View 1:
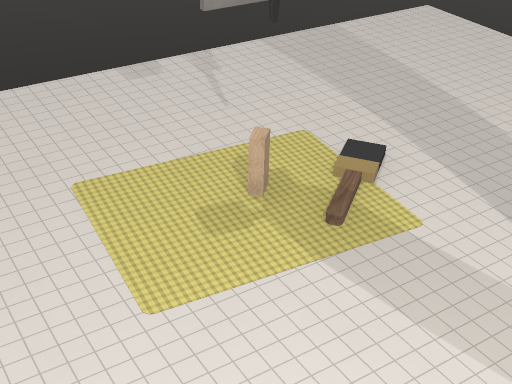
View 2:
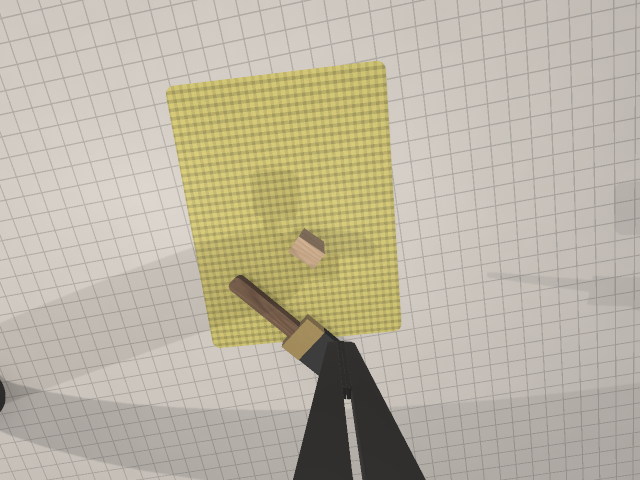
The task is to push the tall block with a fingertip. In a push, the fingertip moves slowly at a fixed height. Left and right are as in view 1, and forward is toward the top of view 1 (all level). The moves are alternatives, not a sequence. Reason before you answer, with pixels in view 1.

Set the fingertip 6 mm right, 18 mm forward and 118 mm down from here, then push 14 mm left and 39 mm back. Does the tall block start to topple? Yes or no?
Center of mass: (258, 161)
Path: (273, 121) to (261, 138)
The push is 58 mm up, and the edge of the base is 14 mm past the center of mass.
Tipping takes table friction over about 0.2, and most tables have more.
Answer: Yes

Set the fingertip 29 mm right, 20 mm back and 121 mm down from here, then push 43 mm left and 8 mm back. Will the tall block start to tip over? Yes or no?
Center of mass: (258, 161)
Path: (296, 141) to (255, 144)
The push is 55 mm up, and the edge of the base is 10 mm past the center of mass.
Tipping takes table friction over about 0.2, and most tables have more.
Answer: Yes
